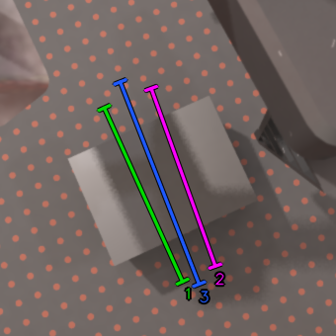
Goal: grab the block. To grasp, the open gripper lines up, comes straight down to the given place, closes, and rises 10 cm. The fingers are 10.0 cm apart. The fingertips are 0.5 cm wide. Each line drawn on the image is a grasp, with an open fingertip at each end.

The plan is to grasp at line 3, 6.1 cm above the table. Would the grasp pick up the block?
No.
